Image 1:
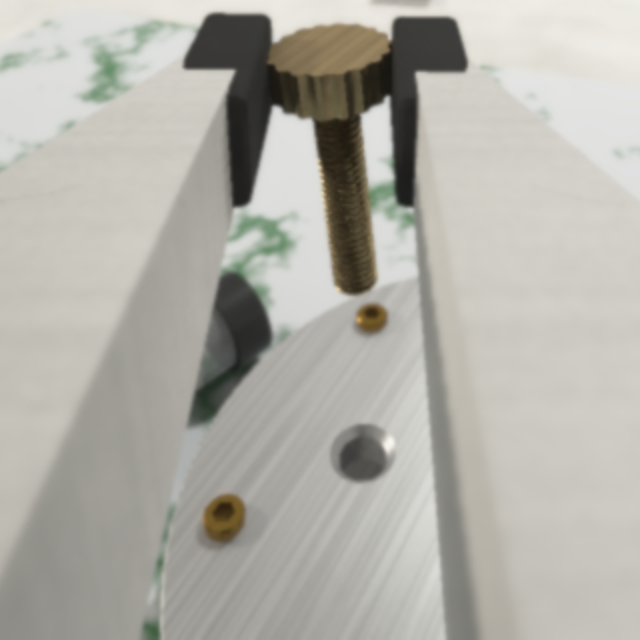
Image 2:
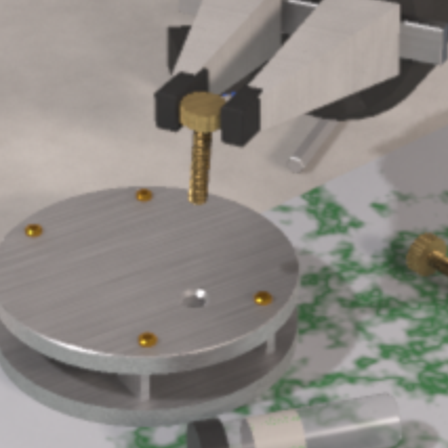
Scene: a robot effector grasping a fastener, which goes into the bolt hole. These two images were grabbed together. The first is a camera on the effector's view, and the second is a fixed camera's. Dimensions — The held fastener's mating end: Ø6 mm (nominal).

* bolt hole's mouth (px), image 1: [362, 452]
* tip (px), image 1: [355, 281]
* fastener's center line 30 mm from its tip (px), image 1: [332, 78]
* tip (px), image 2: [197, 199]
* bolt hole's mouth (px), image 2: [193, 298]
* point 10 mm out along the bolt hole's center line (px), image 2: [194, 272]
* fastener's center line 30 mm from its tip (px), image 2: [204, 115]
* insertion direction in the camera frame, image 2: [-0.02, 0.86, 0.51]
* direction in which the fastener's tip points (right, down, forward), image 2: [-0.08, 0.84, 0.53]
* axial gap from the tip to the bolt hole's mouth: 0.0352 m
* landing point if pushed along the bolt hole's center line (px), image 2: [197, 295]
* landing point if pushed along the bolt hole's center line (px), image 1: [362, 464]

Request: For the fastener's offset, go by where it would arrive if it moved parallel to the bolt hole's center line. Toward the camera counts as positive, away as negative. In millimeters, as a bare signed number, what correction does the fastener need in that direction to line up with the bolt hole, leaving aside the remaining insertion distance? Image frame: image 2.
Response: 1.8

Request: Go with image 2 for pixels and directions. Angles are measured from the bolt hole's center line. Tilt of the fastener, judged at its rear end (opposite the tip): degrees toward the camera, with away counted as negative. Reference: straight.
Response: 2°

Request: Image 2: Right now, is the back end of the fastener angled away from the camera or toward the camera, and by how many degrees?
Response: Toward the camera, 2 degrees

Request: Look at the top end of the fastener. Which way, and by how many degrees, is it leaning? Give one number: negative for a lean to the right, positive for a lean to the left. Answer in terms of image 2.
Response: -3°

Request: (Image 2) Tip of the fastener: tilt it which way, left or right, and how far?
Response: 3° to the right
